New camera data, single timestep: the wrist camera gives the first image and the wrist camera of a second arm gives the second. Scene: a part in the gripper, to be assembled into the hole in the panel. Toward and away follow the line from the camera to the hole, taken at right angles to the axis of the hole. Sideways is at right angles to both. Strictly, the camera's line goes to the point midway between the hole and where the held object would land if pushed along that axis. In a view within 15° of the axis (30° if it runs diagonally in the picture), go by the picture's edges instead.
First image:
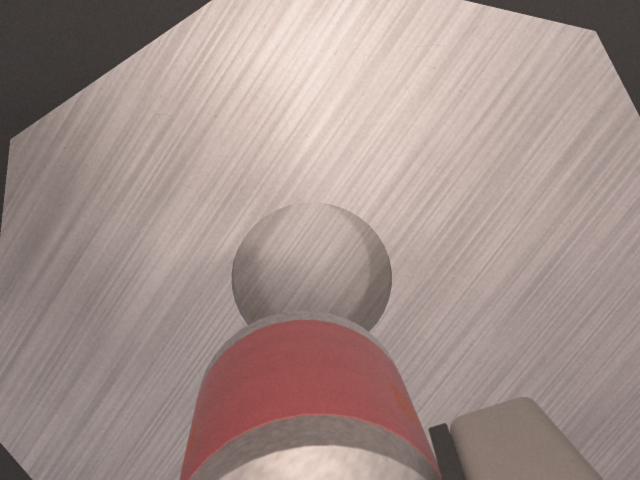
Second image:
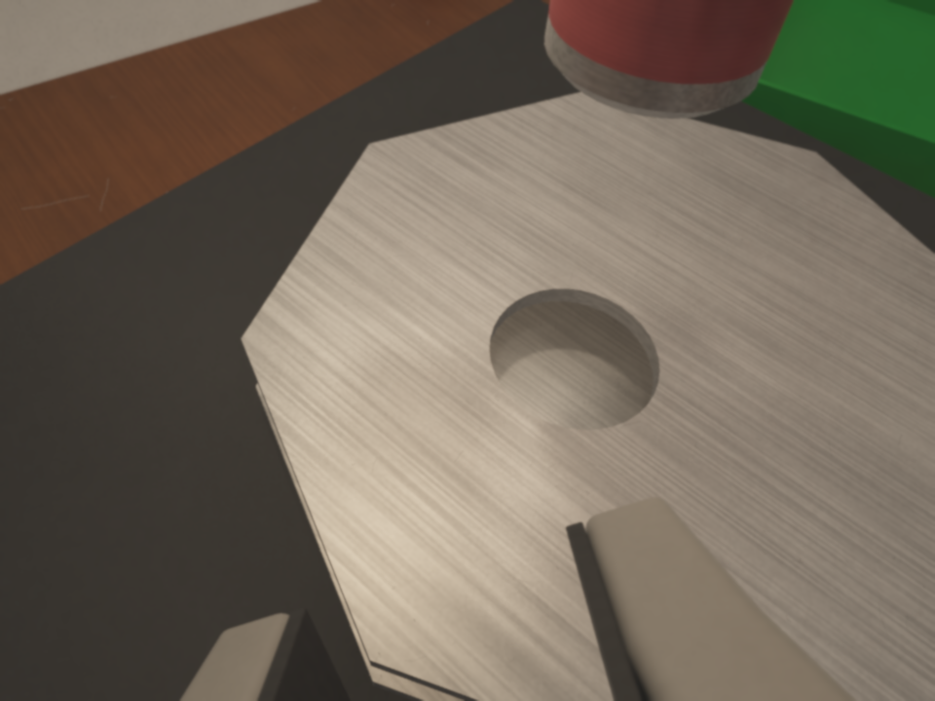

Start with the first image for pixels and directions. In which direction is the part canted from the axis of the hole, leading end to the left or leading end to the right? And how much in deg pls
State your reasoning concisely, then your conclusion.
Leading end at (301, 401)
10 mm back along its center line: (304, 440)
If it were straight, that would be at (300, 442)
The difference has a component of 4.6 px to the right
At about 8.58 px/mm, that's 4.6 / 8.58 = 0.5 mm
Its rear end leans asin(0.5 / 10) = 3° that way, so its leading end points to the left
Final answer: 3 degrees left
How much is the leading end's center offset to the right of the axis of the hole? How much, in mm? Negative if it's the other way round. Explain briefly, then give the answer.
Leading end at (301, 401), hole at (311, 280)
Gap along the axis ≈ 63.6 mm
Pushed straight in, it lands at (304, 259)
Its miss has a component of 7.3 px to the left
Scale that way ≈ 4.63 px/mm
Offset = 7.3 / 4.63 = 1.6 mm
Final answer: -1.6
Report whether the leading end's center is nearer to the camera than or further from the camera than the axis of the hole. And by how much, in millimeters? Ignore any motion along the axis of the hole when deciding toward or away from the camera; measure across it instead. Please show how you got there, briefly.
The first image: leading end at (301, 401), hole at (311, 280)
The second image: leading end at (646, 67), hole at (574, 354)
Let g be the gap along the axis, d the offset away from the first image's camera, and s the offset to the right in the first image
s ≈ -1.6 mm
In the first image it looks 15.6 mm out along the axis: 0.32 g + 0.95 d + 0.02 s = 15.6
In the second image it looks 36.7 mm out along the axis: 0.61 g + 0.21 d + 0.76 s = 36.7
Solving: g = 63.9 mm, d = -5.1 mm
Final answer: 5.1 mm nearer
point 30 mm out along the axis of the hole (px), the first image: (312, 334)
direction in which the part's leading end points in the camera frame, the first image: [-0.08, -0.24, 0.97]
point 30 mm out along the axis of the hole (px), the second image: (613, 251)
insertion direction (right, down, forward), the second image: [-0.09, 0.58, 0.81]
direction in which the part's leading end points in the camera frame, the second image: [-0.07, 0.62, 0.78]
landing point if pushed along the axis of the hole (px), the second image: (551, 357)
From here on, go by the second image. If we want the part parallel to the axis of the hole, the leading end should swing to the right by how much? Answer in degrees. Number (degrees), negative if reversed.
-2
